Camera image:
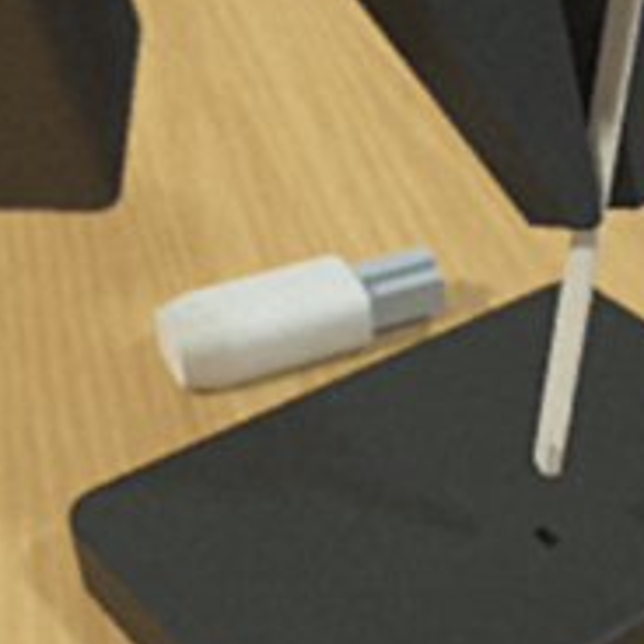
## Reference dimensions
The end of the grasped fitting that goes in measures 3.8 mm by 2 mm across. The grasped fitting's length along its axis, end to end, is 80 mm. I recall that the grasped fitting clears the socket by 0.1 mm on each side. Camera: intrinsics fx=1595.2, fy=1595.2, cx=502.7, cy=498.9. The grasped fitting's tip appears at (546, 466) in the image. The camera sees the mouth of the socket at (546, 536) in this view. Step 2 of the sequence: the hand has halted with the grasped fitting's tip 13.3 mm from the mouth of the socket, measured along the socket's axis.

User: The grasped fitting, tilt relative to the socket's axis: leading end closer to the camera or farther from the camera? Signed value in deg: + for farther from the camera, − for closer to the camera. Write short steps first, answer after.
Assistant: If it were straight, the grasped fitting would be seen about 51° from end-on
It's seen about 57° from end-on
Its back end leans 57 - 51 = 6° farther from the camera, so its leading end points closer to the camera
Answer: -6
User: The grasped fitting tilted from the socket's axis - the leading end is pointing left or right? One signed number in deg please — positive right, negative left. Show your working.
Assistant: Leading end at (546, 466)
50 mm back along its center line: (607, 106)
If it were straight, that would be at (551, 120)
The difference has a component of 56.5 px right
At about 8.8 px/mm, that's 56.5 / 8.8 = 6.4 mm
Its back end leans asin(6.4 / 50) = 7° that way, so its leading end points left
Answer: -7
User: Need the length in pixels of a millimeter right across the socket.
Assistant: 7.2
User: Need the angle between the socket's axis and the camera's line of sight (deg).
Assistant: 49°
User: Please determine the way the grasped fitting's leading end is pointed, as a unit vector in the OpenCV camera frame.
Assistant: [-0.12, 0.82, 0.56]
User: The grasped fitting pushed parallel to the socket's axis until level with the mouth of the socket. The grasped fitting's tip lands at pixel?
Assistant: (545, 541)
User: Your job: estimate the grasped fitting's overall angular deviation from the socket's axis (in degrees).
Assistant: 9°
